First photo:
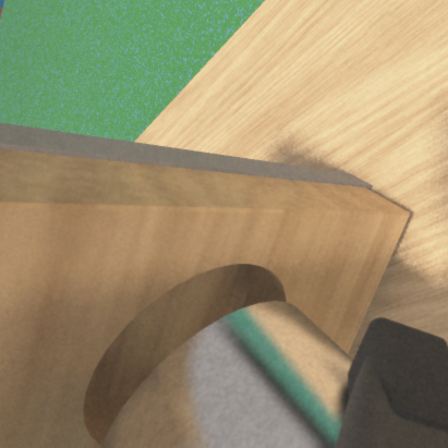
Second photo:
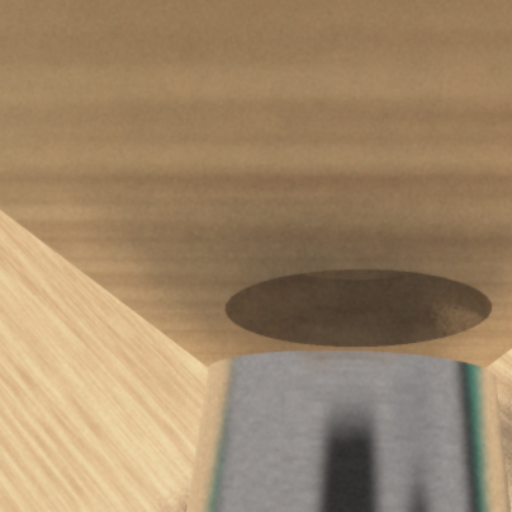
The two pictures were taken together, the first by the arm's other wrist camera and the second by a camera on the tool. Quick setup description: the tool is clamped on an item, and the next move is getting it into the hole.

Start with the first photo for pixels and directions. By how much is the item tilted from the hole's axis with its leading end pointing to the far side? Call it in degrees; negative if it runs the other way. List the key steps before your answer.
If it were straight, the item would be seen about 61° from end-on
It's seen about 63° from end-on
Its rear end leans 63 - 61 = 2° to the far side, so its leading end points to the near side
So: -2
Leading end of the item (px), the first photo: [221, 398]
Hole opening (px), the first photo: [202, 356]
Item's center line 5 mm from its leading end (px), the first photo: [238, 421]
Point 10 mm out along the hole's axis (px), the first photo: [232, 396]
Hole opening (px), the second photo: [357, 317]
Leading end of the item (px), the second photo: [351, 378]
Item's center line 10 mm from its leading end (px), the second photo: [349, 461]
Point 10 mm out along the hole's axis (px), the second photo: [358, 389]
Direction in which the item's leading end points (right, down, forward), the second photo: [0.03, -0.88, 0.46]
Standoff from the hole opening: 8.8 mm
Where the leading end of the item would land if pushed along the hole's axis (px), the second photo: [350, 315]
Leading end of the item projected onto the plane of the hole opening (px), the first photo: [194, 363]
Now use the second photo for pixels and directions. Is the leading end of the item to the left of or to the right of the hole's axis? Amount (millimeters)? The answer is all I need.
Left, 1.0 mm
